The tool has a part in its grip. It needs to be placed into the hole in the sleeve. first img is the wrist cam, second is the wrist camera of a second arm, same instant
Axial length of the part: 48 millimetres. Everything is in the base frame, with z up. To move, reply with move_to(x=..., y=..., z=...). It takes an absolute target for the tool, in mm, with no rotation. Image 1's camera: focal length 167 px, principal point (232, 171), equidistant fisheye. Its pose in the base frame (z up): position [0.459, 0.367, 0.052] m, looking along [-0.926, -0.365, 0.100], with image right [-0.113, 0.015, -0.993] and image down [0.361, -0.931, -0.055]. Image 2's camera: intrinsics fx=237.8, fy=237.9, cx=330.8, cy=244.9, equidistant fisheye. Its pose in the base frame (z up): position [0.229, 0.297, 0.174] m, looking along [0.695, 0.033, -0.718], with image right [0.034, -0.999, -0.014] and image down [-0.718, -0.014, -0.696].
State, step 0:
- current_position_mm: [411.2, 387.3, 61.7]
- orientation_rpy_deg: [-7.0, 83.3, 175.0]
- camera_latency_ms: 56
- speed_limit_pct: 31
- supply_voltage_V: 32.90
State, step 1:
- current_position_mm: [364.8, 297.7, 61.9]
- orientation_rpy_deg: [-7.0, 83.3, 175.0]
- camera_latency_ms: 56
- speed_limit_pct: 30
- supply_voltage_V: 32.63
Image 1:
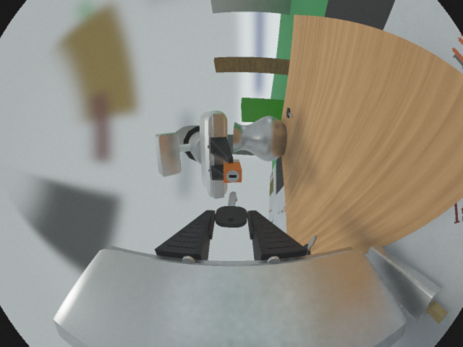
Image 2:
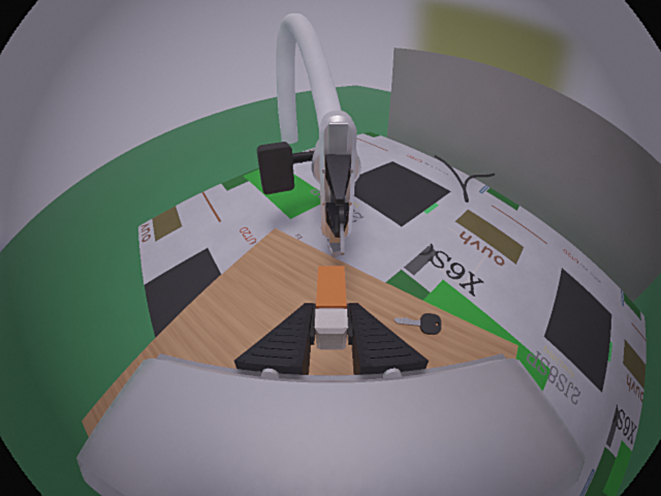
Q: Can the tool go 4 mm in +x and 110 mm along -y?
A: move_to(x=368.8, y=187.7, z=61.9)
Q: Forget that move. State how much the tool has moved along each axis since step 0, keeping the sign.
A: [-46.4, -89.6, 0.2]
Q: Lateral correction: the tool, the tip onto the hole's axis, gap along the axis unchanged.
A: move_to(x=364.6, y=304.9, z=62.1)
